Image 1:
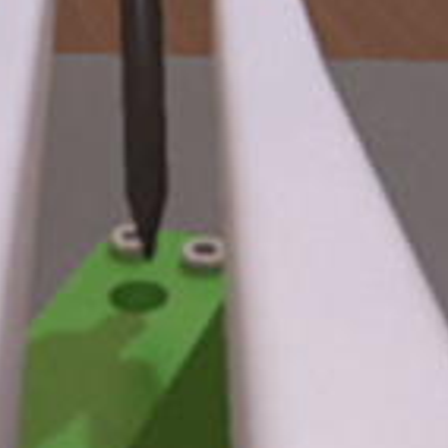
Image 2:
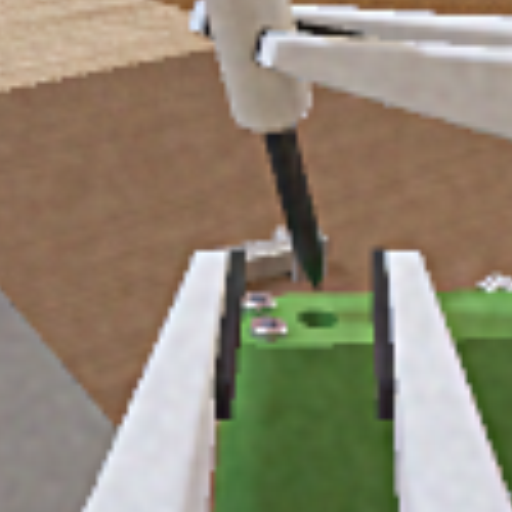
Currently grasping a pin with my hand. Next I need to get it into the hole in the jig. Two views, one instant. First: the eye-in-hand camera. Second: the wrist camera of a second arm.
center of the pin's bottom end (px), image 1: (148, 261)
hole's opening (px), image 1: (138, 296)
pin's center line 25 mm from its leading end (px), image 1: (142, 42)
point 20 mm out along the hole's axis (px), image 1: (135, 138)
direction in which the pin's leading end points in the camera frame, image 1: [0.03, 1.00, -0.07]
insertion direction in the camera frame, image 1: [0.01, 0.96, 0.27]
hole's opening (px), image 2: (318, 319)
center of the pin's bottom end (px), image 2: (318, 289)
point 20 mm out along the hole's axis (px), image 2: (328, 208)
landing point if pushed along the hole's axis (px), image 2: (315, 315)
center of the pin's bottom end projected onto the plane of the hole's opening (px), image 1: (149, 298)
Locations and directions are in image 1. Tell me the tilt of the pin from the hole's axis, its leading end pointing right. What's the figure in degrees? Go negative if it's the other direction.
1
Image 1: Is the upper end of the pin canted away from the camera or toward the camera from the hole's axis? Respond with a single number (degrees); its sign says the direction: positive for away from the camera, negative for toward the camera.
20
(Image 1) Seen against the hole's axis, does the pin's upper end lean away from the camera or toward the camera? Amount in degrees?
away, 20°
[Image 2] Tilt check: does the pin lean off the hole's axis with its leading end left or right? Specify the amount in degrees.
right, 15°
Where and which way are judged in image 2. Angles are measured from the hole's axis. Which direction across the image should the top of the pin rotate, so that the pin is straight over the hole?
Right
